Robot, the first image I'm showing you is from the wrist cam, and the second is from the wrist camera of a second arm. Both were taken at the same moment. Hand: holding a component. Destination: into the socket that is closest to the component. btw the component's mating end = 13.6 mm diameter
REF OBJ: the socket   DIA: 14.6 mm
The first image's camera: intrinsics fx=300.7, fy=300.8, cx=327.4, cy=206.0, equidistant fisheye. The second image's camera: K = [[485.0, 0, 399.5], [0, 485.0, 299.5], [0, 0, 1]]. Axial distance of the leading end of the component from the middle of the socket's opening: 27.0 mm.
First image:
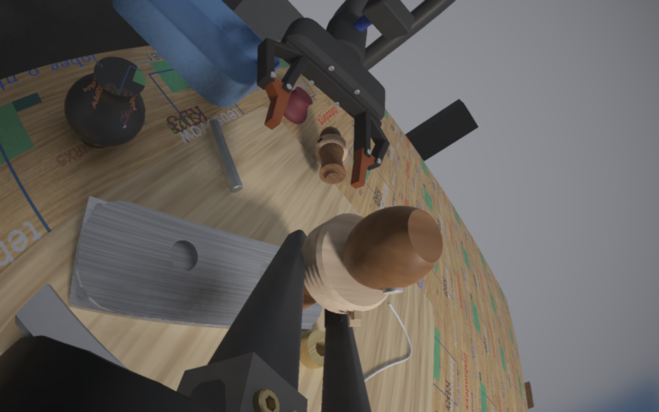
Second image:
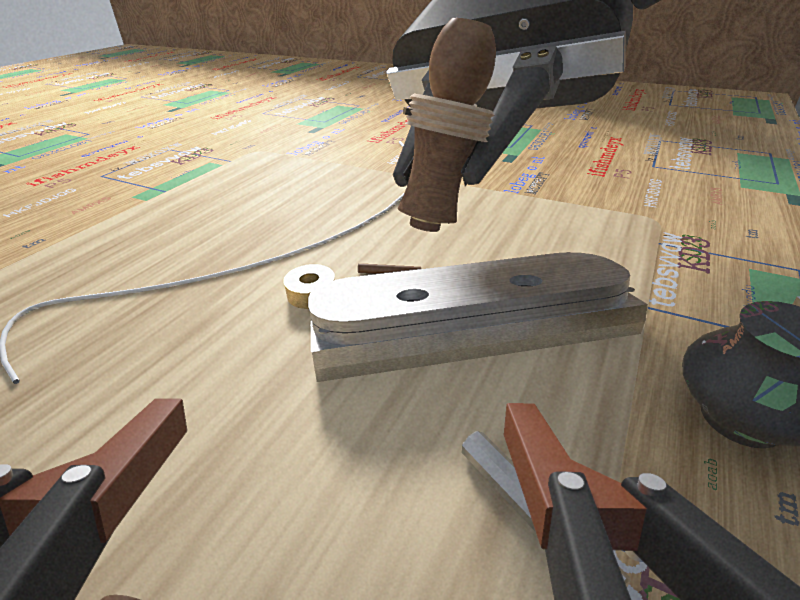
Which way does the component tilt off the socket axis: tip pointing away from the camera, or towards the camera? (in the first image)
Away
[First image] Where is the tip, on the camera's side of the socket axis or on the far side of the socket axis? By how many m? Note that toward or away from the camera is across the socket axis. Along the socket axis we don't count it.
0.0108 m to the camera's side
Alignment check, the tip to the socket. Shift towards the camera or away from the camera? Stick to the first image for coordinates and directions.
Away
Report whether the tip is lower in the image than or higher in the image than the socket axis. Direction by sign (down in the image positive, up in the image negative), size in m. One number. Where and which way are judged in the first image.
+0.0071
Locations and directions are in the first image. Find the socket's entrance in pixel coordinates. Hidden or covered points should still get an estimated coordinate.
x=269, y=273
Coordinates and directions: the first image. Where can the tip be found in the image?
x=290, y=283
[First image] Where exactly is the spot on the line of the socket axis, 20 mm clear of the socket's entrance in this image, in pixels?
x=294, y=268
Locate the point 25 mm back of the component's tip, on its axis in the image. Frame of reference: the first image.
x=319, y=274
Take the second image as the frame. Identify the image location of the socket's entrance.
x=412, y=295
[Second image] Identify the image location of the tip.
x=424, y=227
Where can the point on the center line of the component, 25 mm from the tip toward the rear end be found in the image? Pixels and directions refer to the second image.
x=437, y=169
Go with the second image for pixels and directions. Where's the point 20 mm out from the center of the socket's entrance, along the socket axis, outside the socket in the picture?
x=410, y=251
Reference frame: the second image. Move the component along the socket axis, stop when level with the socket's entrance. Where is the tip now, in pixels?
x=426, y=284
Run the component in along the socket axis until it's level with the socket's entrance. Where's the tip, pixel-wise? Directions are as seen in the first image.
x=257, y=288
